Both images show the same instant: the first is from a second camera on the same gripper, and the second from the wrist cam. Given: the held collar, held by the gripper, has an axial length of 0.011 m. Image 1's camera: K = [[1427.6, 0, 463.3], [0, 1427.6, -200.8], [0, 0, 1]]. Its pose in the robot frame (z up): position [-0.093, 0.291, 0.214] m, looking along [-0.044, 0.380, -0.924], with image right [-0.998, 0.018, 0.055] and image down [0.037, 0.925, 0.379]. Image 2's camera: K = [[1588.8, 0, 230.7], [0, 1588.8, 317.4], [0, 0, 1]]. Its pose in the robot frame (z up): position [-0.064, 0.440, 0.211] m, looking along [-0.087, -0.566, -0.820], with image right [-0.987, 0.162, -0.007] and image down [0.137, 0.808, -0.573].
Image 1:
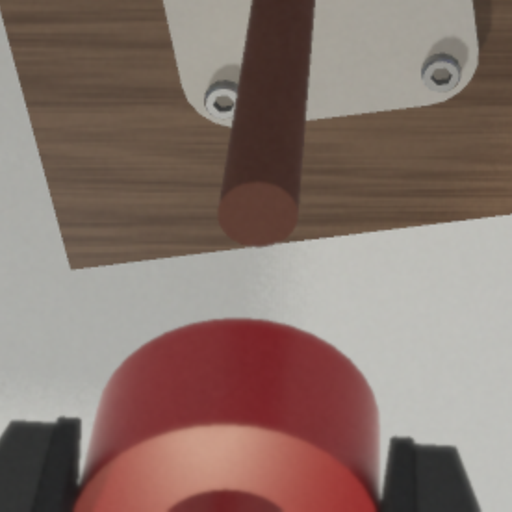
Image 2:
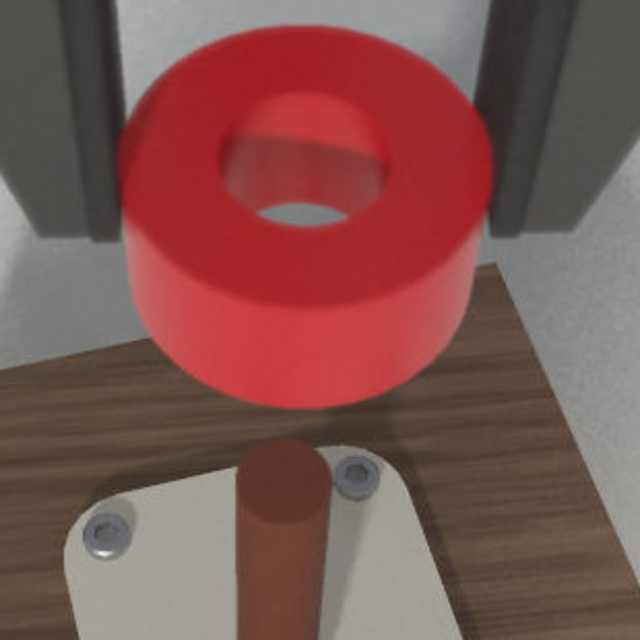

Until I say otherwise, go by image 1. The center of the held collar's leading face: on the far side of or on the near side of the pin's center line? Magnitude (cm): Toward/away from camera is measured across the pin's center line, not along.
0.1 cm to the near side

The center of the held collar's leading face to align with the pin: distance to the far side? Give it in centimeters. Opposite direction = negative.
0.1

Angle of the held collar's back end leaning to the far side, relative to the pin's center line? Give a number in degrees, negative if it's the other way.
0

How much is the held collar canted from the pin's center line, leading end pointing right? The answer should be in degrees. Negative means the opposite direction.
0
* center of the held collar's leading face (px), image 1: [239, 425]
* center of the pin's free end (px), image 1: [257, 215]
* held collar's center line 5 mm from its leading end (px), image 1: [233, 477]
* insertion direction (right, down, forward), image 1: [-0.06, -0.38, 0.92]
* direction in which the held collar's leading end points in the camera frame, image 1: [-0.05, -0.38, 0.92]
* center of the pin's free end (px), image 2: [283, 480]
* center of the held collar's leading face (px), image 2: [299, 265]
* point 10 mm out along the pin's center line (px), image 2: [286, 414]
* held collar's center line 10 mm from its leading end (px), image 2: [304, 165]
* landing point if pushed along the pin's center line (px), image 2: [290, 469]
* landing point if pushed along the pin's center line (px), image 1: [264, 207]

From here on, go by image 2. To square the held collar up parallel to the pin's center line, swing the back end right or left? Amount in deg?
0°

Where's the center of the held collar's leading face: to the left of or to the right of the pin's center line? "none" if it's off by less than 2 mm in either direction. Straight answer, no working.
none
